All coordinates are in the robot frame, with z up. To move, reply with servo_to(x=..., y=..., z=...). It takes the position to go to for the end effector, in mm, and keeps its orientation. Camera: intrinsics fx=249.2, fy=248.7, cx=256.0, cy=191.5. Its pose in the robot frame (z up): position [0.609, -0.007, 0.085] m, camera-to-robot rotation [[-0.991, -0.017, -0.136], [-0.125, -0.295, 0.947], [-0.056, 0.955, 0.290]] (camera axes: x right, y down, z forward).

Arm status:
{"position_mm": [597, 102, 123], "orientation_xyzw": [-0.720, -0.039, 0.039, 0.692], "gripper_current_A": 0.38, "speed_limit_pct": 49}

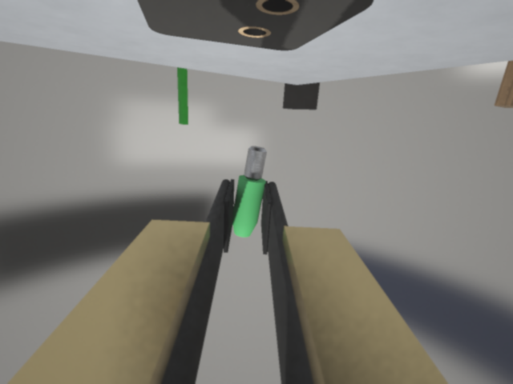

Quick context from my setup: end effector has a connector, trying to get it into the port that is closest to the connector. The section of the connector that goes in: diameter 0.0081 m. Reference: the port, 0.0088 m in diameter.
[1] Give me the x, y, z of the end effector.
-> [597, 102, 123]
